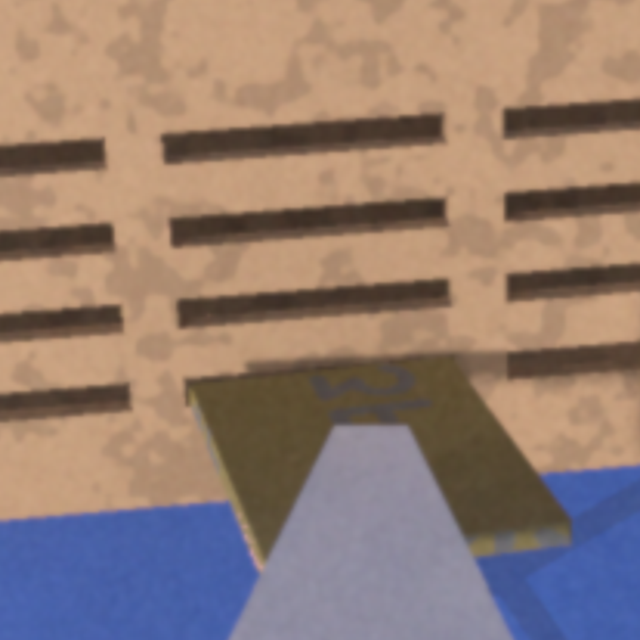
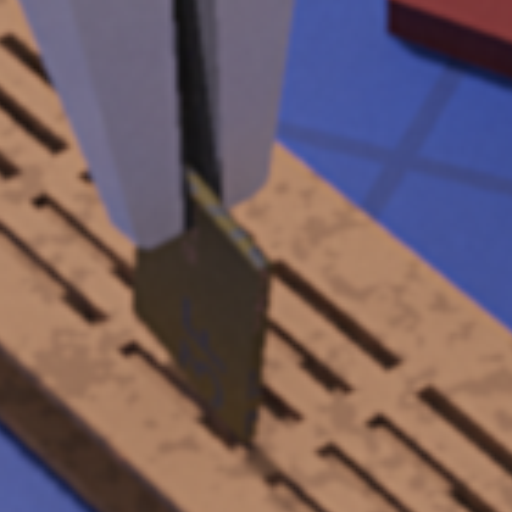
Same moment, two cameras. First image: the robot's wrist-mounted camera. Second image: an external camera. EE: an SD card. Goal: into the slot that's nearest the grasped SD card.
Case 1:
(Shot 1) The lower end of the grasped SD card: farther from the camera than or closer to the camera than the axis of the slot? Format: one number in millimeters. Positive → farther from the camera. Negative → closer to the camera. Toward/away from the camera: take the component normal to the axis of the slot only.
-1.5
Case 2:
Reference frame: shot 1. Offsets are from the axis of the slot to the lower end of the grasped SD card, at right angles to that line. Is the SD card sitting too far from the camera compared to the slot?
No
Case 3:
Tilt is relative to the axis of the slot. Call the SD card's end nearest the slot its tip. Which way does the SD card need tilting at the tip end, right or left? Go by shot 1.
Right
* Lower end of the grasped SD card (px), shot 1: (322, 380)
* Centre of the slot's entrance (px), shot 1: (320, 381)
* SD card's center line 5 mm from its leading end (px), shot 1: (335, 403)
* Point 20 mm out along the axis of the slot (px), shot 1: (337, 484)
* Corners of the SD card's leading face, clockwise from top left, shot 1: (189, 384), (450, 355), (450, 376), (189, 405)
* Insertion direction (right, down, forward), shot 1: [-0.09, -0.38, 0.92]
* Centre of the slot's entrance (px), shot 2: (185, 397)
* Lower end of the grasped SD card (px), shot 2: (193, 374)
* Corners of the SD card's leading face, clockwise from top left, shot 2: (131, 312), (145, 305), (257, 436), (243, 444)
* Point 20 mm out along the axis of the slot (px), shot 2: (176, 274)
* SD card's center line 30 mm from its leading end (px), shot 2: (205, 208)
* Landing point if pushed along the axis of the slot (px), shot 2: (194, 392)
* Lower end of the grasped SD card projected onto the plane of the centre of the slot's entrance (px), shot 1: (319, 366)
